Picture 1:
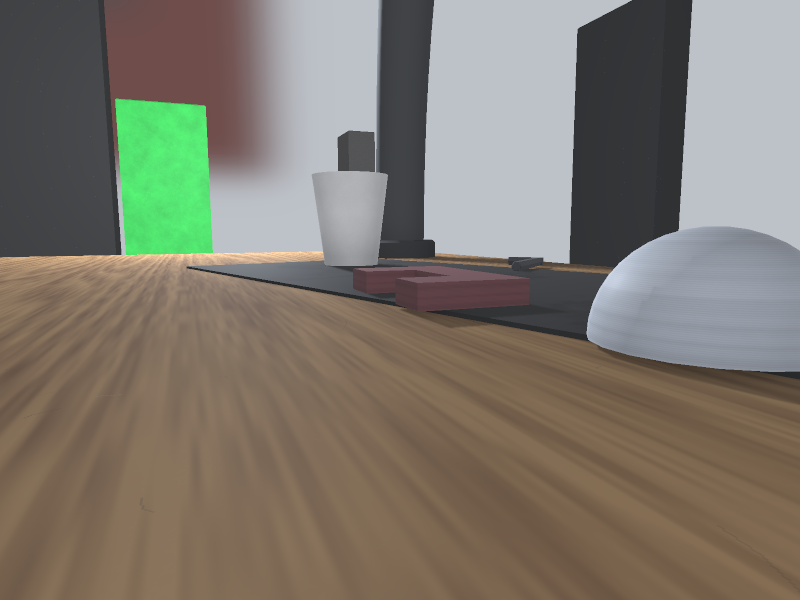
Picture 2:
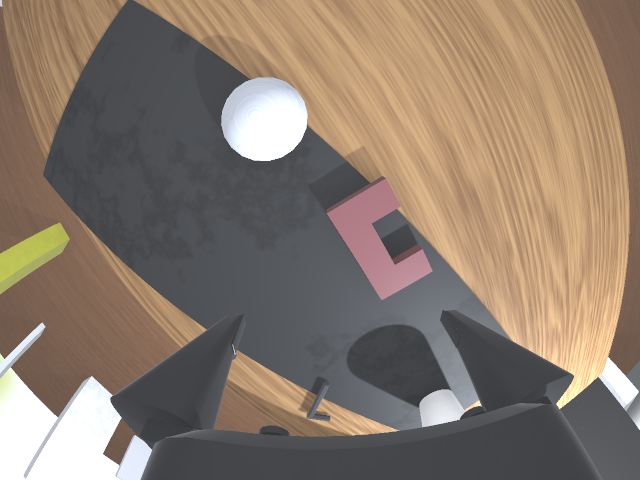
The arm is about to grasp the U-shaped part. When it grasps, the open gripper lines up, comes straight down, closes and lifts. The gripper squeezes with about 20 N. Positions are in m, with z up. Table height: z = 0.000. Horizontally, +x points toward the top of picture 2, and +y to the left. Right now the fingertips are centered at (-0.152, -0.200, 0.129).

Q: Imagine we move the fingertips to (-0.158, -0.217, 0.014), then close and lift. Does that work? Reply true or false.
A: false

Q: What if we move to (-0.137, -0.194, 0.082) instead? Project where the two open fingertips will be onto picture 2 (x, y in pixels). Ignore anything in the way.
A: (252, 234) and (399, 234)
